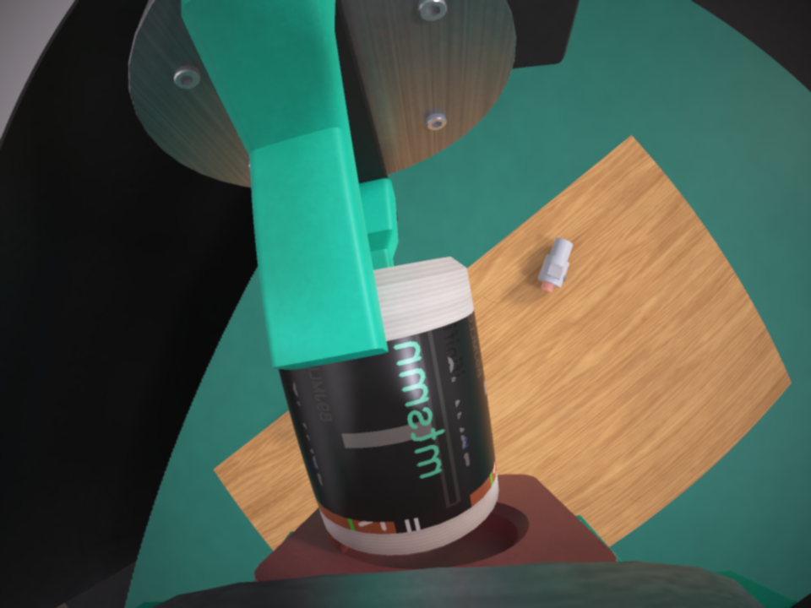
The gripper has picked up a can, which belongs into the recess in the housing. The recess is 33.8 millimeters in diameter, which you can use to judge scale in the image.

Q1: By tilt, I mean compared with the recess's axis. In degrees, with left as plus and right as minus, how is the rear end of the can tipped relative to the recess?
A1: +7°
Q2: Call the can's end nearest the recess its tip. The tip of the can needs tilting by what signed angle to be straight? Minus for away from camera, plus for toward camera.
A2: +17°
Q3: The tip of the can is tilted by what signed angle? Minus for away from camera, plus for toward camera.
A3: -17°
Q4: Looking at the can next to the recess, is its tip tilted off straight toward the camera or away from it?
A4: Its tip is tilted off away from the camera.
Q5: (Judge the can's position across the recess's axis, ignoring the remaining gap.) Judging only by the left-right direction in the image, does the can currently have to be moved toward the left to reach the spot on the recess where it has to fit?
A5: No
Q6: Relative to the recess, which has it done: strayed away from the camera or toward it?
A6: toward
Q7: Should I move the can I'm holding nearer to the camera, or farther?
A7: I should move it farther.
